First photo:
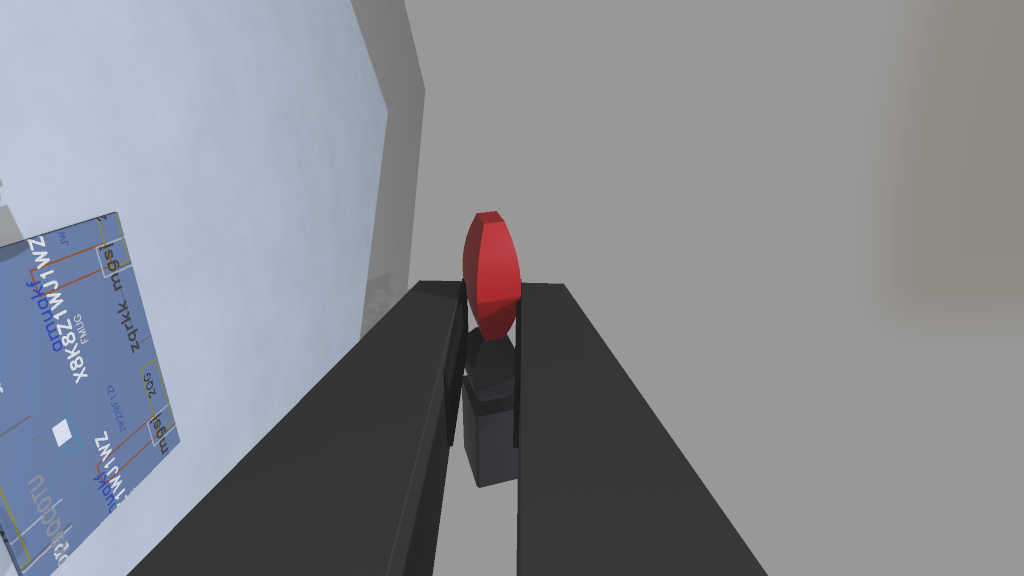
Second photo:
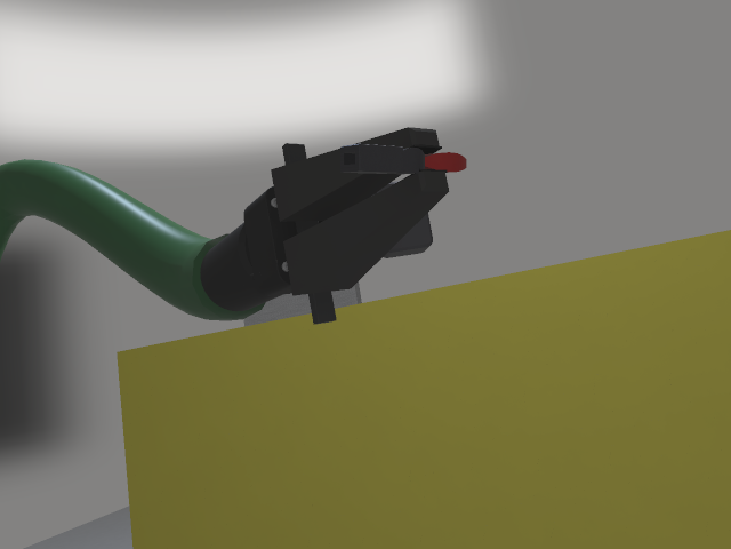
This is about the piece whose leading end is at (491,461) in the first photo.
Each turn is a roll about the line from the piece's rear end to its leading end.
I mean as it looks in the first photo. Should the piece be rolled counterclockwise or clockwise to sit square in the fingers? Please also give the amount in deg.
Clockwise, 19°
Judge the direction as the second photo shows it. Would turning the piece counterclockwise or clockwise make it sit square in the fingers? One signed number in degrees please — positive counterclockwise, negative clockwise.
19
